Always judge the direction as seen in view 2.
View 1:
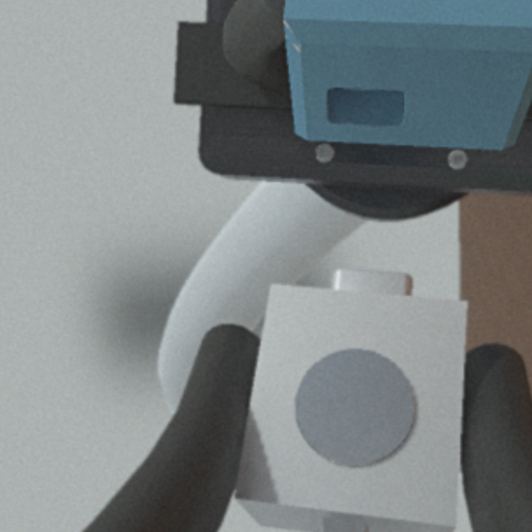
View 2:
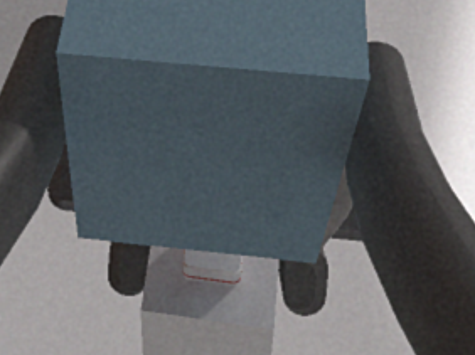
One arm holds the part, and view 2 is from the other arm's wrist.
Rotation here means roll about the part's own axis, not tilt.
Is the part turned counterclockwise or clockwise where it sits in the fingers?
Clockwise
